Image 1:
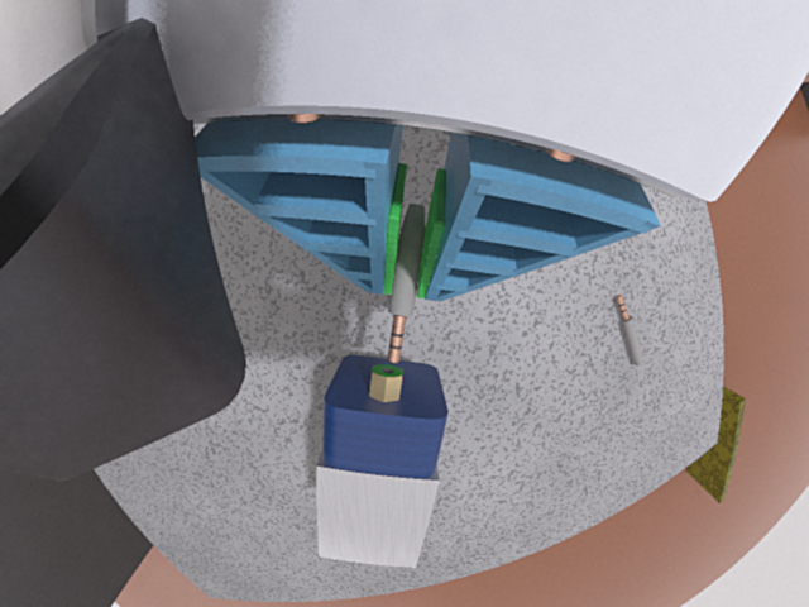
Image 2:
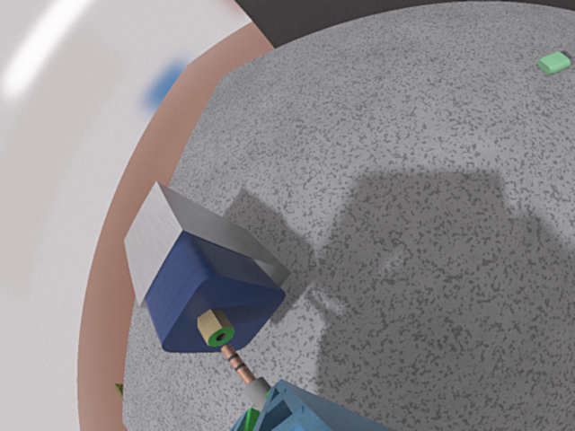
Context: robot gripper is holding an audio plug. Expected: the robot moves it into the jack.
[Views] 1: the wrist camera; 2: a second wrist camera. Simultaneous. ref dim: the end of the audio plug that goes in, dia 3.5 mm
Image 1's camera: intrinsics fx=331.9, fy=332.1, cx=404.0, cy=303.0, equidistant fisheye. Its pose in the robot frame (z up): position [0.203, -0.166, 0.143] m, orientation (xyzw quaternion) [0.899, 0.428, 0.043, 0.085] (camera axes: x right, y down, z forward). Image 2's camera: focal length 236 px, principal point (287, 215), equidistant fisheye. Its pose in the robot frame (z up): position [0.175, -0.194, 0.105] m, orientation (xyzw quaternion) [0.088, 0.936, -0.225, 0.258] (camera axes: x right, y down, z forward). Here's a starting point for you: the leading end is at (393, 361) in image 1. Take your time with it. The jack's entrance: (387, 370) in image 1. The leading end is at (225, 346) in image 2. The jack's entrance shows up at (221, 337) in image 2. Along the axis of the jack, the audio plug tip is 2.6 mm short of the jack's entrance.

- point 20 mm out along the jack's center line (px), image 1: (396, 301)
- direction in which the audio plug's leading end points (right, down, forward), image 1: [-0.15, 0.98, 0.13]
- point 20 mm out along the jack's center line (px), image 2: (260, 391)
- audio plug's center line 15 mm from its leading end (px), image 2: (255, 386)
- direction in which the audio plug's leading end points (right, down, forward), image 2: [-0.64, -0.49, 0.60]
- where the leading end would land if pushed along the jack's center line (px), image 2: (220, 339)
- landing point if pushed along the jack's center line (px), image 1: (391, 370)

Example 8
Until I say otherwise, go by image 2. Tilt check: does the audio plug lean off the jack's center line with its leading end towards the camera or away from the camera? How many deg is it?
towards, 3°

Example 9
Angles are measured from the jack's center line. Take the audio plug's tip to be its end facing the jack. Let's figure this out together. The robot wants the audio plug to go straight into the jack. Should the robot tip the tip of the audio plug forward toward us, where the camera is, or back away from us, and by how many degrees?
Back away from us, 3 degrees.

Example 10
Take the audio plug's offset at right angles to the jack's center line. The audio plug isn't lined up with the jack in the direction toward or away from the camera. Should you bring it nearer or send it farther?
Nearer

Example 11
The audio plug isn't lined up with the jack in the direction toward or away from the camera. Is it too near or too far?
Too far
